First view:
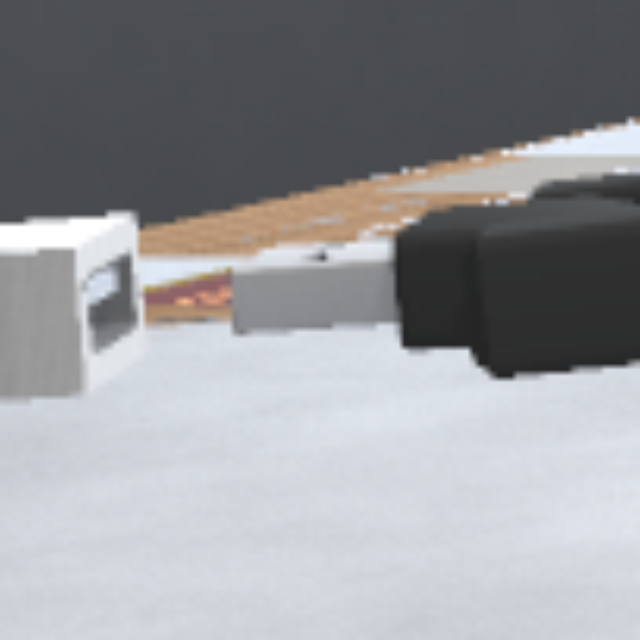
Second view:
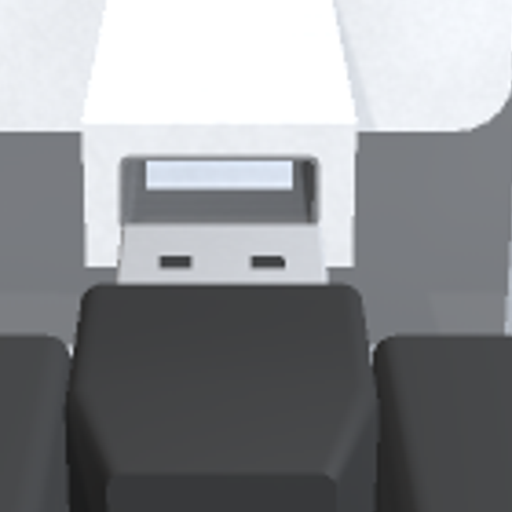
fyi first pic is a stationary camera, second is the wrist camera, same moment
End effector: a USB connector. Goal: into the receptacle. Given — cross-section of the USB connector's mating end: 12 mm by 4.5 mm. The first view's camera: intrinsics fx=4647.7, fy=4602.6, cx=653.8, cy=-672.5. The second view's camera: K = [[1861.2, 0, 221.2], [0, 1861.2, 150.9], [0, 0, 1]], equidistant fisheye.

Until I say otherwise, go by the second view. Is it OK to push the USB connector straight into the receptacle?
Yes. It's lined up and straight, so slide it straight in.
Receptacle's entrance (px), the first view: [111, 301]
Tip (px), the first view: [248, 290]
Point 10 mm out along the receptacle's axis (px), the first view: [249, 291]
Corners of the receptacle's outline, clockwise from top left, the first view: [86, 280], [129, 255], [135, 322], [92, 350]
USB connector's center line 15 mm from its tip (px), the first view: [456, 275]
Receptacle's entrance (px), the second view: [219, 195]
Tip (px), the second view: [221, 256]
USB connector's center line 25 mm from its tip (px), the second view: [221, 469]
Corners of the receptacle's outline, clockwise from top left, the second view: [124, 160], [314, 160], [313, 229], [125, 229]
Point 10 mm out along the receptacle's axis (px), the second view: [219, 257]
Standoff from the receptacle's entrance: 9.9 mm
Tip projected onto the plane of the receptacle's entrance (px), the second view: [221, 194]
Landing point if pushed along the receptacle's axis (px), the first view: [112, 301]
